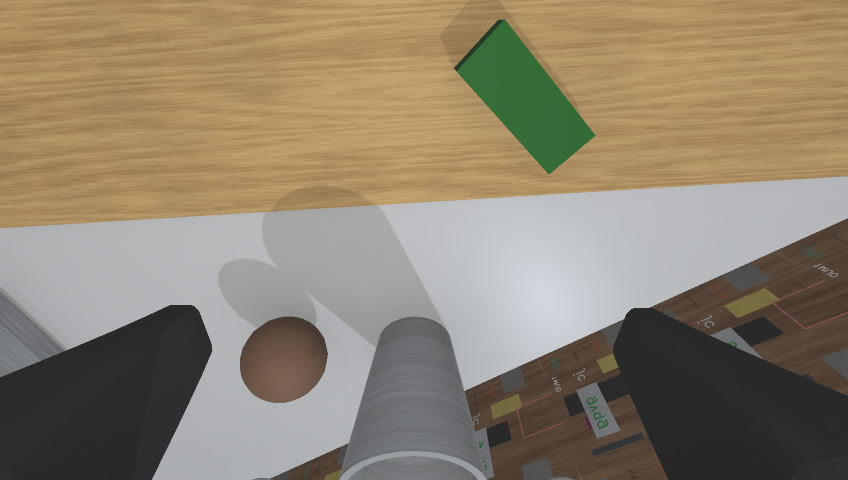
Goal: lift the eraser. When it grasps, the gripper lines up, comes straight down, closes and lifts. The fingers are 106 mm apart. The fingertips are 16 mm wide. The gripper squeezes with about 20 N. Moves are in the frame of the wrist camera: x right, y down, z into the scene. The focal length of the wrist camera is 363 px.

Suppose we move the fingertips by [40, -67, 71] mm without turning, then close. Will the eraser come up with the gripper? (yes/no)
yes

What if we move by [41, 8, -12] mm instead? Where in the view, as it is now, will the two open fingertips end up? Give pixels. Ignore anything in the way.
[359, 377] and [828, 379]

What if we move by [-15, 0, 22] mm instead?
[197, 312] and [534, 314]
